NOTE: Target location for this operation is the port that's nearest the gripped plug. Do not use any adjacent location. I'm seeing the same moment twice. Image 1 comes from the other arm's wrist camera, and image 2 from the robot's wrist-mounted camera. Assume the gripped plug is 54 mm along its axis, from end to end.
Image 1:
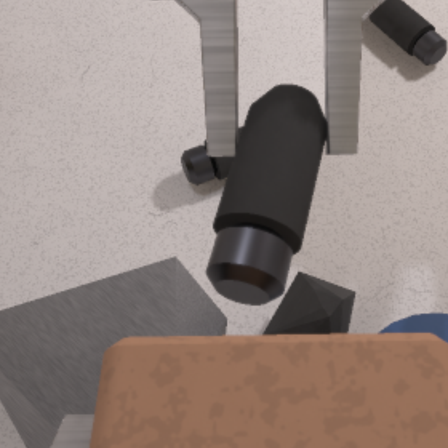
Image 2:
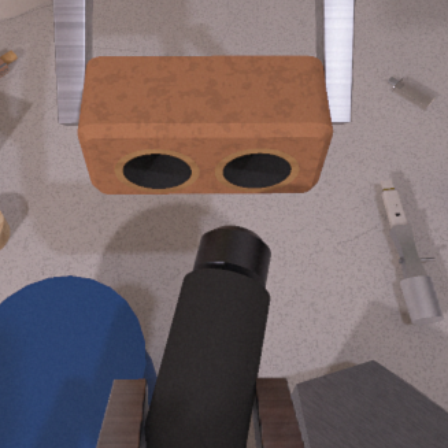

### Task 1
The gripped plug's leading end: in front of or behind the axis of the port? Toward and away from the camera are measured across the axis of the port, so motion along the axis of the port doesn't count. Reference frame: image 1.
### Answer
Behind
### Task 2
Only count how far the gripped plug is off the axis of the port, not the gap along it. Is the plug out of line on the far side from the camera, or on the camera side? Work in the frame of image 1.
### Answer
On the far side from the camera, 3 mm.
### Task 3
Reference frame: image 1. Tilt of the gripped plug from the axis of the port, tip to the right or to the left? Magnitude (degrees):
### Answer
Left, 13°
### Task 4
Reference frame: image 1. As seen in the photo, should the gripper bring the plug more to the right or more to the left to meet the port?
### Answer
It should bring it more to the left.
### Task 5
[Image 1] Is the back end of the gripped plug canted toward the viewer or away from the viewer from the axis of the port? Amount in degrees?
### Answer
Toward, 5°
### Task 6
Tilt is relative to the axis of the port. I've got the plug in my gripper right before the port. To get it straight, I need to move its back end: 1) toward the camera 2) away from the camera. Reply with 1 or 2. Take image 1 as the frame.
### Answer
2
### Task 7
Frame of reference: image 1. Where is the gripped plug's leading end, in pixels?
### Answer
[241, 293]
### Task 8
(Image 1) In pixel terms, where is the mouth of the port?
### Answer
[210, 369]
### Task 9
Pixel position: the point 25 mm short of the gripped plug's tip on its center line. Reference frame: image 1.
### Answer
[267, 195]
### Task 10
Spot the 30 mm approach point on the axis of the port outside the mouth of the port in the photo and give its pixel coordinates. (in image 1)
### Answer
[217, 237]
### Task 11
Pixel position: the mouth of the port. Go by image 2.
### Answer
[256, 171]
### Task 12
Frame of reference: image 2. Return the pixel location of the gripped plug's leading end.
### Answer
[237, 238]
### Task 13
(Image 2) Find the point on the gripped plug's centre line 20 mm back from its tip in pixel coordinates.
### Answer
[221, 314]
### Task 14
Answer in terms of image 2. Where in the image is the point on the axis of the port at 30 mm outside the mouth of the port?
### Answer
[264, 281]
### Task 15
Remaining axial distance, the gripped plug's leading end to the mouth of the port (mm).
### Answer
18 mm
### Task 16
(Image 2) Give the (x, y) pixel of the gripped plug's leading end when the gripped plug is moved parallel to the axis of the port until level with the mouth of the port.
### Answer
[234, 177]
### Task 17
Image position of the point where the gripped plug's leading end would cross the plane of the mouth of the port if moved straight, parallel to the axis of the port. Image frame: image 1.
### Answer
[239, 374]
